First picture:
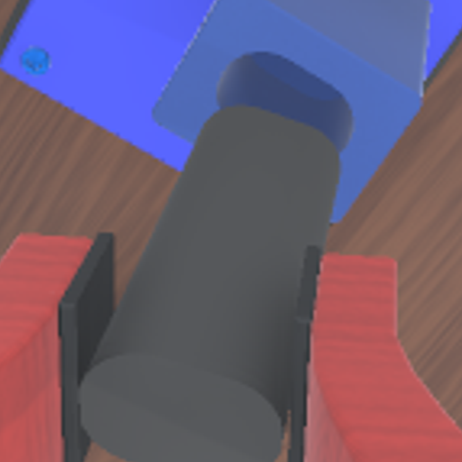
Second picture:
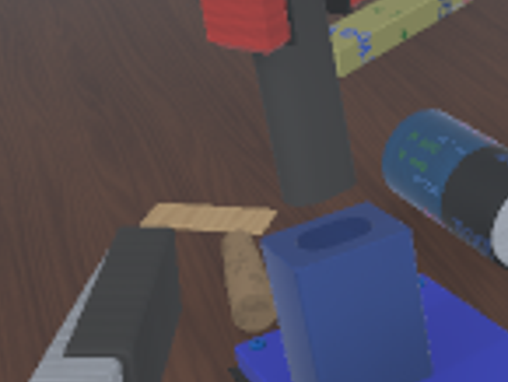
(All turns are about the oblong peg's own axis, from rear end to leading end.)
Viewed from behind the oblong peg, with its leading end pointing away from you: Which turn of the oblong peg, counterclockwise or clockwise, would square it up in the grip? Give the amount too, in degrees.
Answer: Counterclockwise, 15.4 degrees
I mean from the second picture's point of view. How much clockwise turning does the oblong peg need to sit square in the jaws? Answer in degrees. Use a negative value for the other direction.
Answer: -15.4
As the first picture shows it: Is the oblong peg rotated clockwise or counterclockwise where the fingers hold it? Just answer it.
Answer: Clockwise
